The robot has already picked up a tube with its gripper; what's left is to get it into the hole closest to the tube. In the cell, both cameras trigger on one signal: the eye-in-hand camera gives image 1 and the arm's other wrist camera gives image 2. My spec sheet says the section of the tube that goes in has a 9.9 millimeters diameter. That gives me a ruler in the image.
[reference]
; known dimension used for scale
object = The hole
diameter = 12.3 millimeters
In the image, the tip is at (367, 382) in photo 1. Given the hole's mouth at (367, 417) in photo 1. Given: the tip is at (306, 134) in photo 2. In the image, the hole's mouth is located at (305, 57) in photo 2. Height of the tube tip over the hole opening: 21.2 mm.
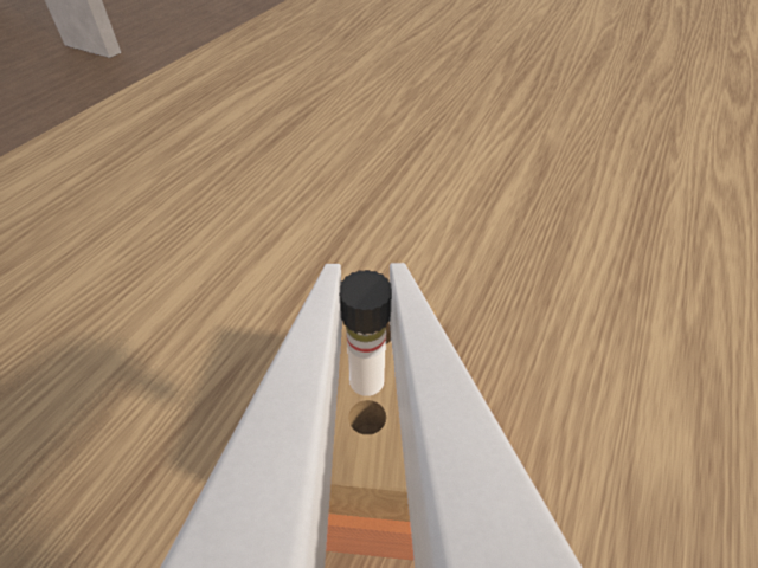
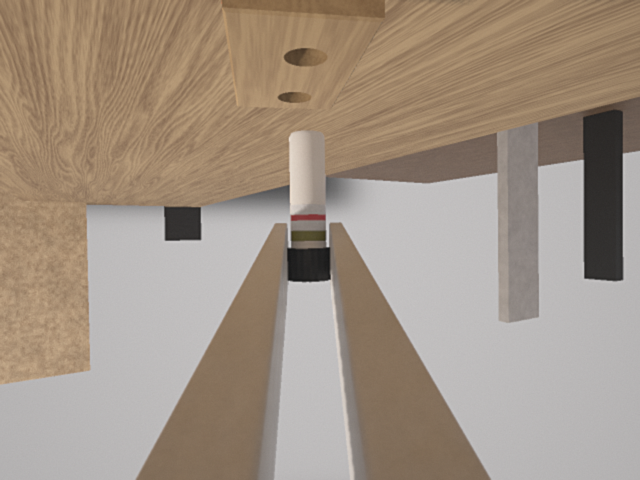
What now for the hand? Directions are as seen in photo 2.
It's lined up and straight, so slide it straight in.
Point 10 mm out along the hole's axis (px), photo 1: (367, 401)
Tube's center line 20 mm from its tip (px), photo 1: (366, 342)
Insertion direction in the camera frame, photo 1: [-0.01, 0.67, 0.74]
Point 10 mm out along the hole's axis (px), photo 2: (306, 93)
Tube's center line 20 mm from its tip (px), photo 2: (307, 205)
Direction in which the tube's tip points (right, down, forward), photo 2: [-0.02, -1.00, -0.02]
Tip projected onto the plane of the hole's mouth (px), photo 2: (305, 58)
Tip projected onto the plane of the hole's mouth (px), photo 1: (367, 416)
